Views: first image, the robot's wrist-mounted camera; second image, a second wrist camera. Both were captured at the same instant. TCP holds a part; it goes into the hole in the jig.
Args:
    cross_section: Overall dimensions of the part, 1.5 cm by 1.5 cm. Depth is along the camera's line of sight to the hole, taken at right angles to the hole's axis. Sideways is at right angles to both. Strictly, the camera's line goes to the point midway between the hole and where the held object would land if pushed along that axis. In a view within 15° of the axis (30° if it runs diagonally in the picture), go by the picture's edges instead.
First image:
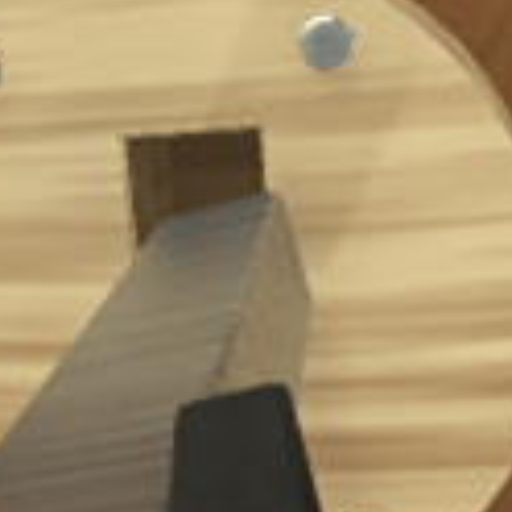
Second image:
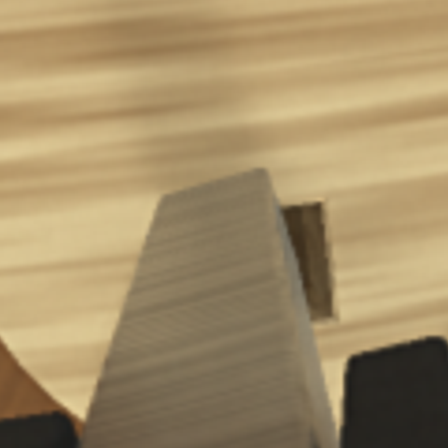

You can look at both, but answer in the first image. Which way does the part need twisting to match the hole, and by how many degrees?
Clockwise, 10°
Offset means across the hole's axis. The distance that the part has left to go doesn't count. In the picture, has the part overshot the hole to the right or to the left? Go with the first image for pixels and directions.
It has overshot to the right.
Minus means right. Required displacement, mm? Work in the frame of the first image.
5.7 mm
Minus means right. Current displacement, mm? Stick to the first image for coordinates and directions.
-5.7 mm
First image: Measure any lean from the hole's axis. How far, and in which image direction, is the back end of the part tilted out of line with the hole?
6° to the right
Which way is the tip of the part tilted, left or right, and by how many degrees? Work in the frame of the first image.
Left, 6 degrees
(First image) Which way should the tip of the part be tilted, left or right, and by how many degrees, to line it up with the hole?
Right, 6 degrees
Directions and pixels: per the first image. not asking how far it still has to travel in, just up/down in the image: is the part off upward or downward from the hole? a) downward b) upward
a
